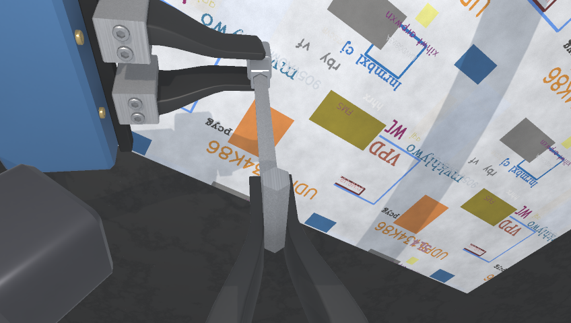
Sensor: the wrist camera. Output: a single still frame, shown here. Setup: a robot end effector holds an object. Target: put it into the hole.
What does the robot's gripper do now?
It's lined up and straight, so guide it straight in.
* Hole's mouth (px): [260, 80]
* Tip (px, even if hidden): [260, 80]
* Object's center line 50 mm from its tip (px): [267, 160]
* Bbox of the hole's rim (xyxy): [253, 73, 267, 86]
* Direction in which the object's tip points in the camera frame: [-0.10, -0.75, 0.65]
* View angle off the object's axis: 34°
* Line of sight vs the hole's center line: 34°
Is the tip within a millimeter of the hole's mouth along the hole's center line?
Yes
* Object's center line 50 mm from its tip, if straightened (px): [267, 160]
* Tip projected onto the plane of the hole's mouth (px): [260, 80]
